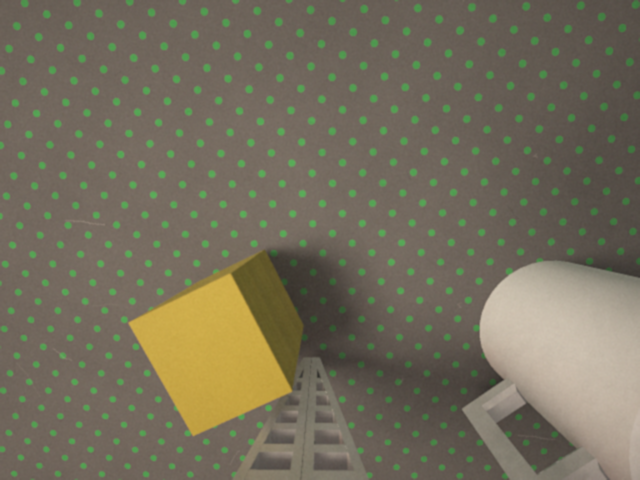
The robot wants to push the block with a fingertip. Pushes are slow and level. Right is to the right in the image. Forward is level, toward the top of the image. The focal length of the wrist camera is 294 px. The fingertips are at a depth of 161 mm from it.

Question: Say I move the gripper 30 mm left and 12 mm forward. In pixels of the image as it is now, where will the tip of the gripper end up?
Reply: [255, 345]

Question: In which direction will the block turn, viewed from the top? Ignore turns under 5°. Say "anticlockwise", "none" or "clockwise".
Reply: clockwise

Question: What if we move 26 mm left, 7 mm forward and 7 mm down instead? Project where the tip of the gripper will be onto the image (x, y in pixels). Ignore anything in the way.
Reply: [266, 347]

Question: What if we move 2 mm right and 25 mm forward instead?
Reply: [314, 322]
